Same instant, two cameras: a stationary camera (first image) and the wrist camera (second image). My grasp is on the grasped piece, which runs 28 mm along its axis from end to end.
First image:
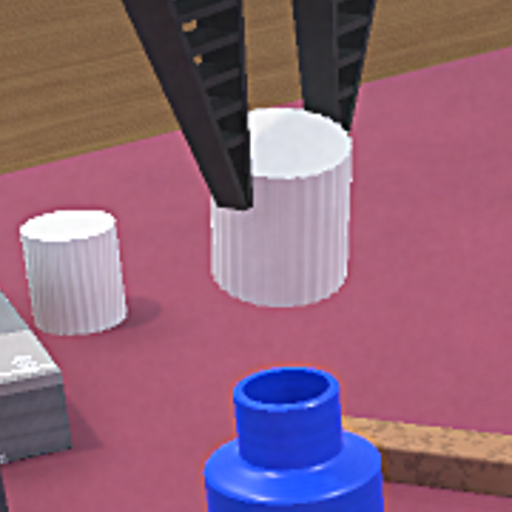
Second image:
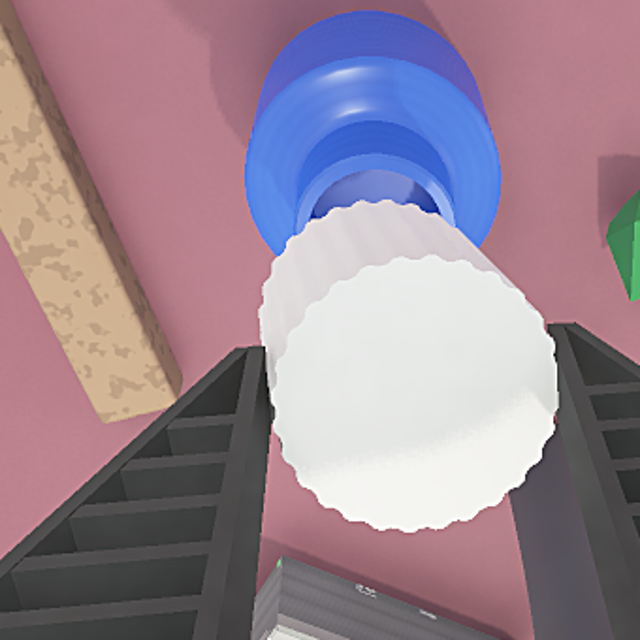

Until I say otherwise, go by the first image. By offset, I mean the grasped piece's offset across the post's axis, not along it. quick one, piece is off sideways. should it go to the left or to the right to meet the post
to the left
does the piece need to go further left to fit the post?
yes
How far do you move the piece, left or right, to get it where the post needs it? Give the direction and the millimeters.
0.7 mm left
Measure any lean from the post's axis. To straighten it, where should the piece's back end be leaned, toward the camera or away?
It should be leaned away from the camera.
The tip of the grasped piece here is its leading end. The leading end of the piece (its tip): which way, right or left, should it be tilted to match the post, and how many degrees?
Right, 4°
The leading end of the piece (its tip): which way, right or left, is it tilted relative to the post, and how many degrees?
Left, 4°
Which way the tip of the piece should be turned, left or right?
It should be turned to the right.
